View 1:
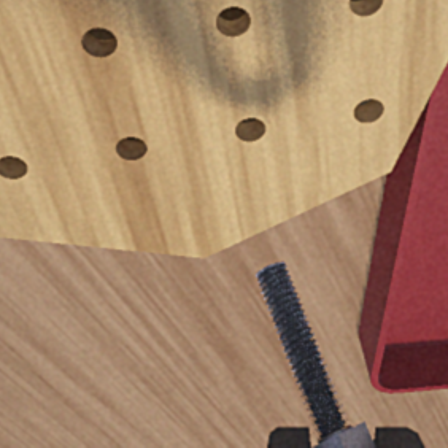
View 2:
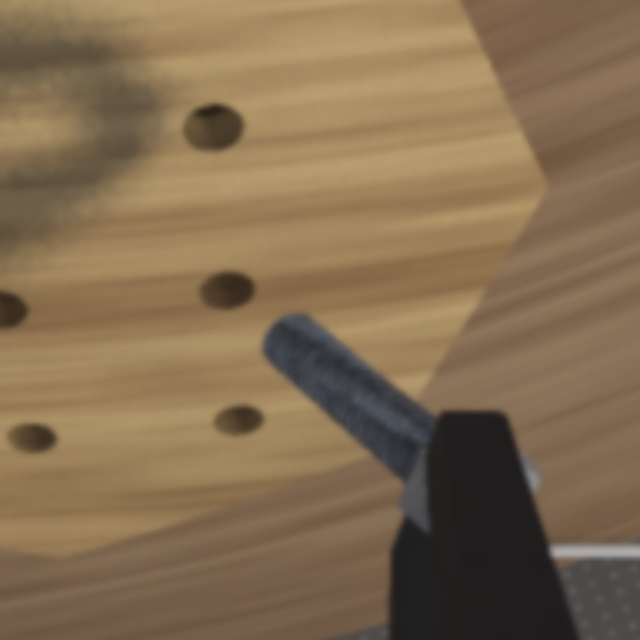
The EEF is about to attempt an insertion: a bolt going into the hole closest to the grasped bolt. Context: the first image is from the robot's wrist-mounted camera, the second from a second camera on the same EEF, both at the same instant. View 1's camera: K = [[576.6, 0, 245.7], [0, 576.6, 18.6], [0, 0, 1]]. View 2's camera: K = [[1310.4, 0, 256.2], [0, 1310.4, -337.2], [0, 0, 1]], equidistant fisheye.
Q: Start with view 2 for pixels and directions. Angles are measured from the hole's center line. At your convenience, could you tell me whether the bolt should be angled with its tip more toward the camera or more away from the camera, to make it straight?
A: Toward
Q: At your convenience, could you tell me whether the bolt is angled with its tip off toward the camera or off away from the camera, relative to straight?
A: Away
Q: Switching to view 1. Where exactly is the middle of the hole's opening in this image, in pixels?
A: [250, 129]
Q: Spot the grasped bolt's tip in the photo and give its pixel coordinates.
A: [270, 268]
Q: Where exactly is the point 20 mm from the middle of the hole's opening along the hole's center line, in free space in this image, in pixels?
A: [260, 198]
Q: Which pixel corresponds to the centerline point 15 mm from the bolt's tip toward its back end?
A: [305, 359]
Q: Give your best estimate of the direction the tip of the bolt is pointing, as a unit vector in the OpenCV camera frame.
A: [-0.36, -0.73, 0.58]
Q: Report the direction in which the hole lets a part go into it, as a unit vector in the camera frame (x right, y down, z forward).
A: [-0.09, -0.49, 0.86]
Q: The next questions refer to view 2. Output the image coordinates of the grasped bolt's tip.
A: [288, 338]
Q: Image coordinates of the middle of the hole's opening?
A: [213, 128]
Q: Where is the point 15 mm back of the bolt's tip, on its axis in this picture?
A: [377, 414]
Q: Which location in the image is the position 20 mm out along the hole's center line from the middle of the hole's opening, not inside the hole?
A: [232, 248]
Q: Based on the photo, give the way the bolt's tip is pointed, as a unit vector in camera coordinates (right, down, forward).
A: [-0.48, -0.03, 0.88]
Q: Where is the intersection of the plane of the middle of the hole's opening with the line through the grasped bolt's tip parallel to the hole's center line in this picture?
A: [246, 126]
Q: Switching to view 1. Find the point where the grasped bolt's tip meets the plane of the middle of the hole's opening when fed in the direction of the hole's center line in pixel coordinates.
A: [251, 142]
